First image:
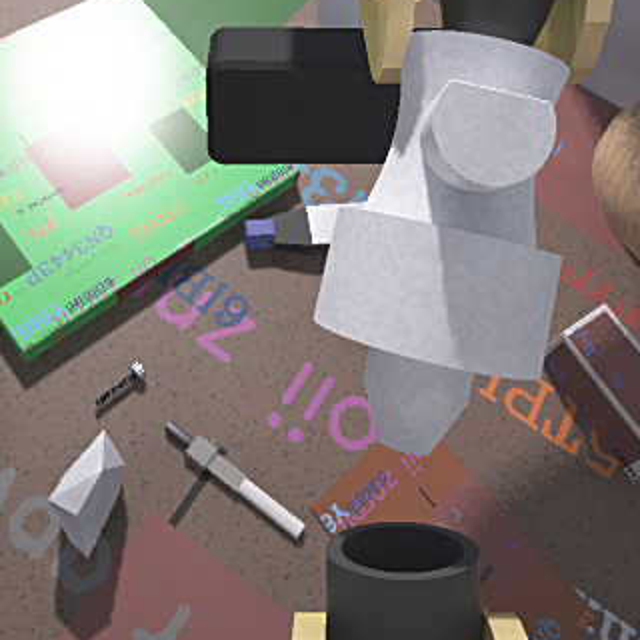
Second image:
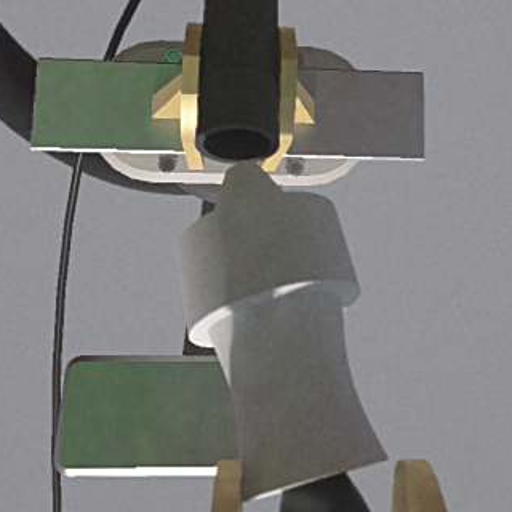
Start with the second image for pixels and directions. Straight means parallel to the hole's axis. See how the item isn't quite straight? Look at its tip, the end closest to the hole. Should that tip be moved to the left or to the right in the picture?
Right

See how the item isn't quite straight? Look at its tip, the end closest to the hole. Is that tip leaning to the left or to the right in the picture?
Left

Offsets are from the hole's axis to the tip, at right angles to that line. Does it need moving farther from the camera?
Yes.

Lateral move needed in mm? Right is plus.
-1 mm
